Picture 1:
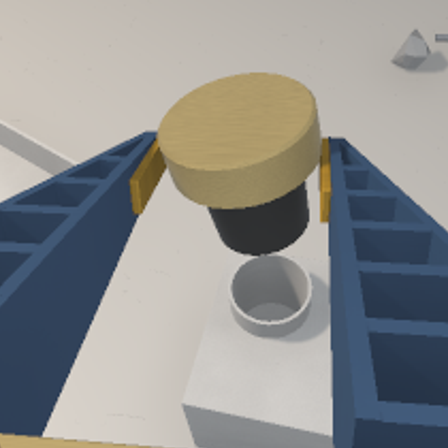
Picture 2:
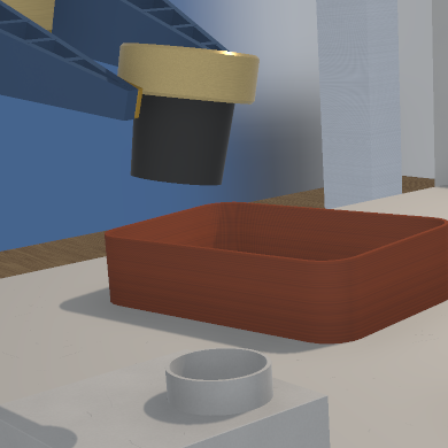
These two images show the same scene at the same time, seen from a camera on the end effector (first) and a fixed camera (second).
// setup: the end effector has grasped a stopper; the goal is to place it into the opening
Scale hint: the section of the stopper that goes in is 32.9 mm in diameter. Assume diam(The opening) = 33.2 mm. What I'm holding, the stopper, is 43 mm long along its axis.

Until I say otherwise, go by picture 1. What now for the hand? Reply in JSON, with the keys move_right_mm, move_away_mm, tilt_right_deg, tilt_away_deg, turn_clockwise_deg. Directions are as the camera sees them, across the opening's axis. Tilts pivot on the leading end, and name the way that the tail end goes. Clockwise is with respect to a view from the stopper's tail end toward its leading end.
{"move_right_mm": 1.7, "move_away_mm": 13.8, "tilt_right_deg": 9, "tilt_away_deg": -6, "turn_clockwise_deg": 0}
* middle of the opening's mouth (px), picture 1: (270, 286)
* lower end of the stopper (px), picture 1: (263, 219)
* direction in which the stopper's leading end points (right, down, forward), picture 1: [0.20, 0.75, 0.63]
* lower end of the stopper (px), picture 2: (175, 179)
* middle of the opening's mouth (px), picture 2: (217, 363)
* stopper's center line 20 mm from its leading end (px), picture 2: (182, 119)
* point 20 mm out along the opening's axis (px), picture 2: (213, 307)
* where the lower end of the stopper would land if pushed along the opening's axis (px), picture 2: (189, 356)
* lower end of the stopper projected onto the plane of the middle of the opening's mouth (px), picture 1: (267, 315)

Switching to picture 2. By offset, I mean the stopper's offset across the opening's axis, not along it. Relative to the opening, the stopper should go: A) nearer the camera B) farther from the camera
A

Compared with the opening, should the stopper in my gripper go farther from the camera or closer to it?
It should go closer to the camera.
